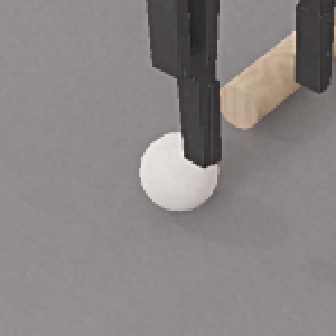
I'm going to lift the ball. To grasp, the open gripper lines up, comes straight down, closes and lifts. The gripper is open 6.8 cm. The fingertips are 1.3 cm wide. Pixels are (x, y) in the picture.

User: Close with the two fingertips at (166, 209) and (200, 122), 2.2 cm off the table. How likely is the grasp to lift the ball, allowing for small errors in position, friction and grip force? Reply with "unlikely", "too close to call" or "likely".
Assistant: too close to call
